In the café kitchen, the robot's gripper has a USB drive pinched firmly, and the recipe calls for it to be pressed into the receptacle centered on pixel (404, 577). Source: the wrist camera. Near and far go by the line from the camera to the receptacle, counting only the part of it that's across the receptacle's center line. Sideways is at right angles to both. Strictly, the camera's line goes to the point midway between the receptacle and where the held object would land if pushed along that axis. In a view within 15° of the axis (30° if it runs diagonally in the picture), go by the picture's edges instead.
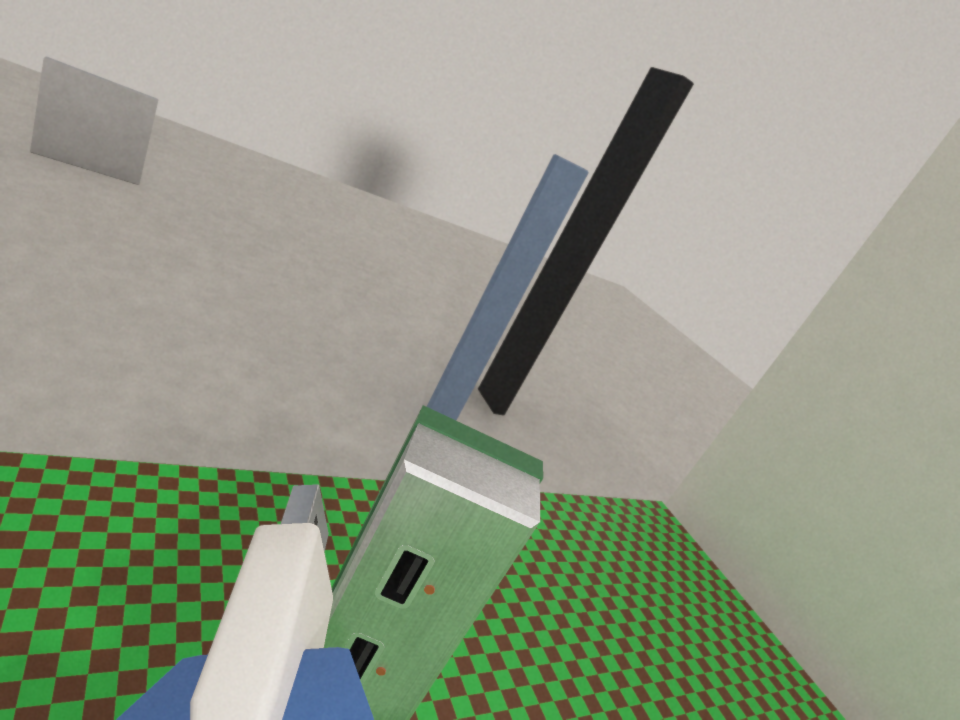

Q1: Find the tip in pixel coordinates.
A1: [311, 510]

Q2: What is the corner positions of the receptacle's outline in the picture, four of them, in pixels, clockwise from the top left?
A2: [404, 549], [429, 560], [403, 604], [379, 594]

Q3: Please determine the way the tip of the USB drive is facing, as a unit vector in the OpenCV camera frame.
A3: [-0.06, -0.49, 0.87]

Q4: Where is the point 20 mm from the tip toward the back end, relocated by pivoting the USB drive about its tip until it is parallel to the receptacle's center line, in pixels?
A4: [262, 594]

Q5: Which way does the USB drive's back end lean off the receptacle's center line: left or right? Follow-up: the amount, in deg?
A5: 10.3° right

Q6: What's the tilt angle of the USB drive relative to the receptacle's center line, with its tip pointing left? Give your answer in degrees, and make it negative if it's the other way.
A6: 10.3

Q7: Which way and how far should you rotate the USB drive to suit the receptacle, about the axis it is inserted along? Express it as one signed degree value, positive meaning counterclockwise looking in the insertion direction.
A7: -26.2°

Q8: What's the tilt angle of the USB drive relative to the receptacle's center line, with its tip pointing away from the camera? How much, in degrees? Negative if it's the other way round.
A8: -3.3

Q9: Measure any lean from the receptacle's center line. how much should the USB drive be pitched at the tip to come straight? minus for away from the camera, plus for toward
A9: -3.3°

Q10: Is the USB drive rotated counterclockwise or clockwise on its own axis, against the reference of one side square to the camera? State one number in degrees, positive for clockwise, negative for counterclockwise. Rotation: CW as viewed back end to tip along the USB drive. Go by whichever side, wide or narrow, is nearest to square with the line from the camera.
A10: -19.9

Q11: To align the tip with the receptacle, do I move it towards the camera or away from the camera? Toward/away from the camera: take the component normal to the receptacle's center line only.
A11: away

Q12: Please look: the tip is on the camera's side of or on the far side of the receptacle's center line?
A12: camera's side
